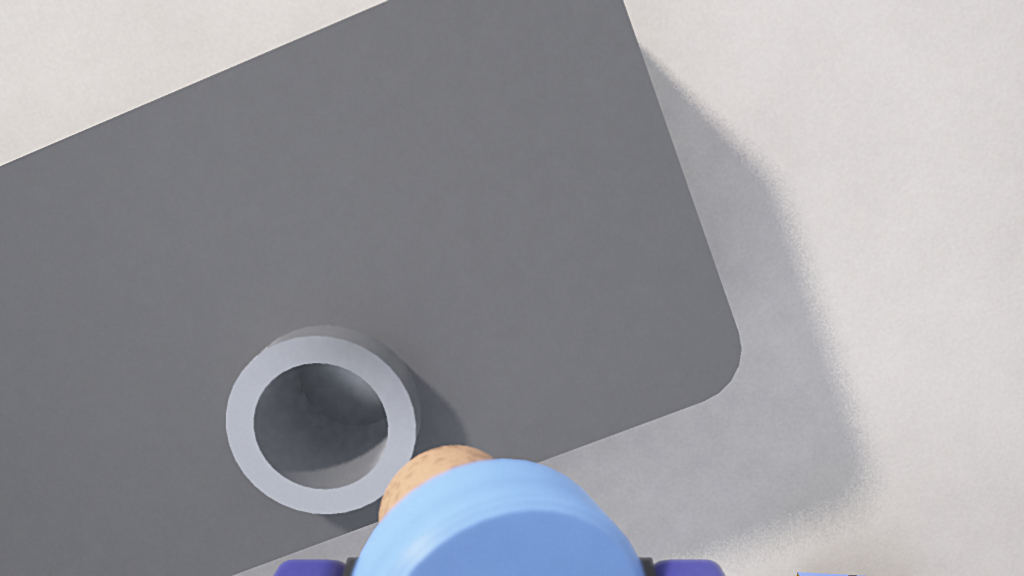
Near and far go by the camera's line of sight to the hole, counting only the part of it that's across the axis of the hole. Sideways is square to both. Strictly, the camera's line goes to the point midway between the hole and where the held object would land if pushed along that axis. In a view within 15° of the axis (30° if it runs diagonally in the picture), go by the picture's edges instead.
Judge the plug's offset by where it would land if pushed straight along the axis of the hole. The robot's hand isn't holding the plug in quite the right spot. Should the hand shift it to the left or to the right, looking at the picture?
It should shift it to the left.
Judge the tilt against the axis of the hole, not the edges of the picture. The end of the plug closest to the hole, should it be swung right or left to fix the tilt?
It should be swung right.
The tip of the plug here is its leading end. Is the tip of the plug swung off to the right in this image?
No.
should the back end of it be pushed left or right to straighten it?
left
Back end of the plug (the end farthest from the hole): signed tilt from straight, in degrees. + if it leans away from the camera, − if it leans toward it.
-8°
